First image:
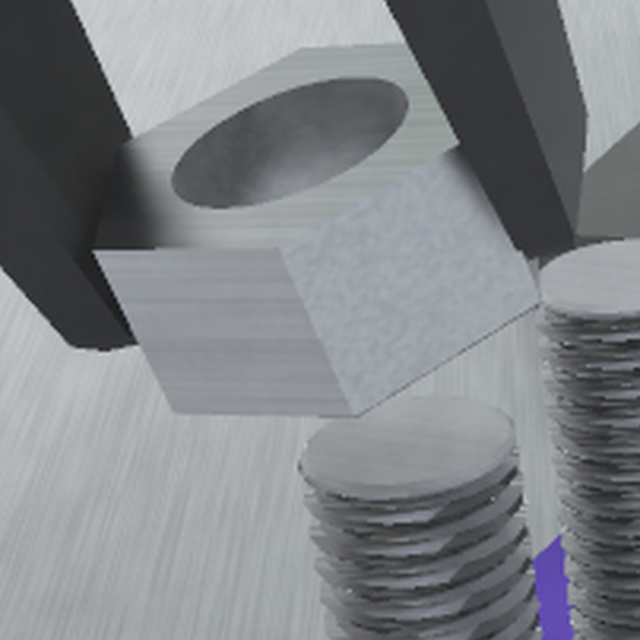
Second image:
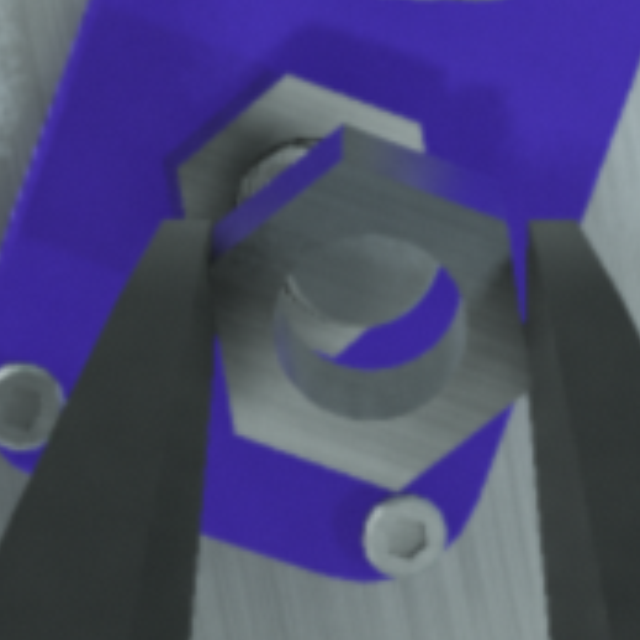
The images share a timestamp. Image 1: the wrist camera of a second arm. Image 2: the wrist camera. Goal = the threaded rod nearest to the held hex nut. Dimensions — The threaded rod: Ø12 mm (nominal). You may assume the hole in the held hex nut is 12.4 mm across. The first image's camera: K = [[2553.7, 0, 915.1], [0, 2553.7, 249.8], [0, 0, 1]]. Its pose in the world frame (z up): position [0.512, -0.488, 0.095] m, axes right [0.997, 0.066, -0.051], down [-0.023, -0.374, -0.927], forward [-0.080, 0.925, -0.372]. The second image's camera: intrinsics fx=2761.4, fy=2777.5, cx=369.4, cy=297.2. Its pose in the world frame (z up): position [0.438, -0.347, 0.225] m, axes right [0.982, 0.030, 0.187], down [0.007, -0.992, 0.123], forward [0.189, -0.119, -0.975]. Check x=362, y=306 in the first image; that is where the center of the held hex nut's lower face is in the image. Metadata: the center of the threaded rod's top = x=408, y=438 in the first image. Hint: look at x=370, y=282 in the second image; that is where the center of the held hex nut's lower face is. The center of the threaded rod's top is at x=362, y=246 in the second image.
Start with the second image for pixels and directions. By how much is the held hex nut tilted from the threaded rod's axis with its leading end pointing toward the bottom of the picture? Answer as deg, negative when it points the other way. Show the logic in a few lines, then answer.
Leading end at x=370, y=282
10 mm back along its center line: x=369, y=327
If it were straight, that would be at x=399, y=300
The difference has a component of 27.3 px toward the bottom of the picture
At about 15.72 px/mm, that's 27.3 / 15.72 = 1.7 mm
Its back end leans asin(1.7 / 10) = 10° that way, so its leading end points toward the top of the picture
So: -10
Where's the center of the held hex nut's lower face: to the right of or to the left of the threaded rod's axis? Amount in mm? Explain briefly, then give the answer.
Leading end at x=370, y=282, threaded rod at x=362, y=246
Gap along the axis ≈ 8.4 mm
Pushed straight on, it lands at x=347, y=267
Its miss has a component of 14.3 px to the left
Scale that way ≈ 14.07 px/mm
Offset = 14.3 / 14.07 = 1.0 mm
So: 1.0 mm left
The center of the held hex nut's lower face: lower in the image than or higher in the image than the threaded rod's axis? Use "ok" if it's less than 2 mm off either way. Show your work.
Leading end at x=370, y=282, threaded rod at x=362, y=246
Gap along the axis ≈ 8.4 mm
Pushed straight on, it lands at x=347, y=267
Its miss has a component of 21.3 px toward the bottom of the picture
Scale that way ≈ 14.3 px/mm
Offset = 21.3 / 14.3 = 1.5 mm
So: ok
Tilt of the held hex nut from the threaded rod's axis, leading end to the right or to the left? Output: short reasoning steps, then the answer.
Leading end at x=370, y=282
10 mm back along its center line: x=369, y=327
If it were straight, that would be at x=399, y=300
The difference has a component of 29.2 px to the left
At about 15.47 px/mm, that's 29.2 / 15.47 = 1.9 mm
Its back end leans asin(1.9 / 10) = 11° that way, so its leading end points to the right
So: right
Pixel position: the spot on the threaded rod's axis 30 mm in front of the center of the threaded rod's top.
x=455, y=299
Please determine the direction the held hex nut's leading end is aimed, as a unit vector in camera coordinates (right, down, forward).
[0.00, -0.30, 0.96]
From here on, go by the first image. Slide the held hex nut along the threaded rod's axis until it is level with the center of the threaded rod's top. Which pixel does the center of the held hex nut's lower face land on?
x=383, y=451
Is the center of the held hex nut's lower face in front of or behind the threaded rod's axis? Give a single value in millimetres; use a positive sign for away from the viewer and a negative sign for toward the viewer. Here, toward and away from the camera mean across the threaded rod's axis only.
-1.1
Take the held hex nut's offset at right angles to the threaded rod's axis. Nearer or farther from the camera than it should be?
nearer
